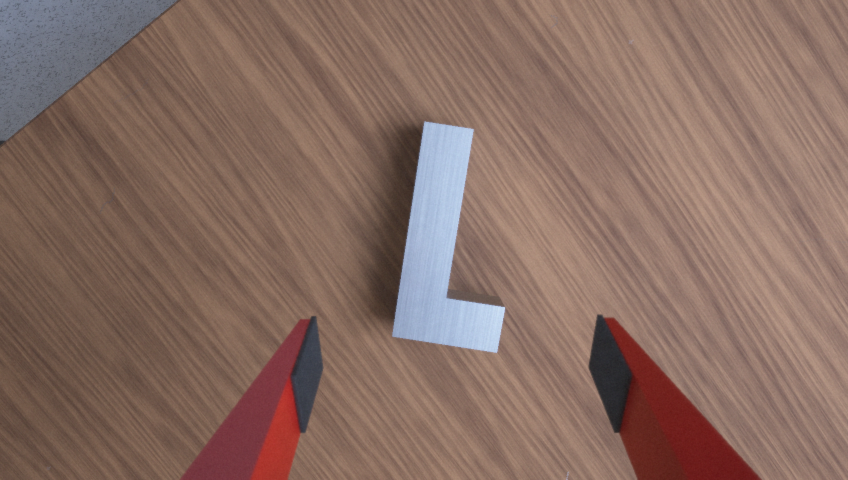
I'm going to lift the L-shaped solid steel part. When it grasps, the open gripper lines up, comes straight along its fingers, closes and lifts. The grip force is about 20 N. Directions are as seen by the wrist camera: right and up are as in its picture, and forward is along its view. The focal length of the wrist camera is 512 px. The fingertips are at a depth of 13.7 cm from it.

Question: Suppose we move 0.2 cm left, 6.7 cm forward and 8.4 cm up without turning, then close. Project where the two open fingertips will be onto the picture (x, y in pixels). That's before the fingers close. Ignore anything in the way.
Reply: (348, 98) and (531, 95)

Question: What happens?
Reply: The fingers miss it, and close on air.
